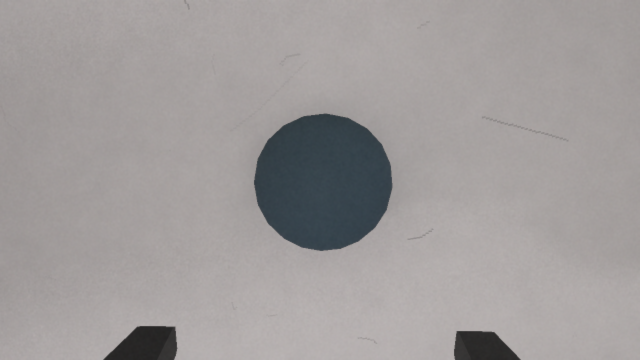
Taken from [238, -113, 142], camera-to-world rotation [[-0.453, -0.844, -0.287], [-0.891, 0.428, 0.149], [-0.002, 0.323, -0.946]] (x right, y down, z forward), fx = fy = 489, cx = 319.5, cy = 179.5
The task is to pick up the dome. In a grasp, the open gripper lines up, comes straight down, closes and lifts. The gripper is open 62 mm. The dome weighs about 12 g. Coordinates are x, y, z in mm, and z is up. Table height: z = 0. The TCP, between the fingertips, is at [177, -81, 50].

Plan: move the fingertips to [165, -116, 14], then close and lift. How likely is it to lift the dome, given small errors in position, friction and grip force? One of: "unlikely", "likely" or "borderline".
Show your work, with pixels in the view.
Open fingertips: [335, 245] and [549, 248]
Their height above the table: 14 mm
Way in: a finger hits the dome at [321, 241].
Answer: unlikely
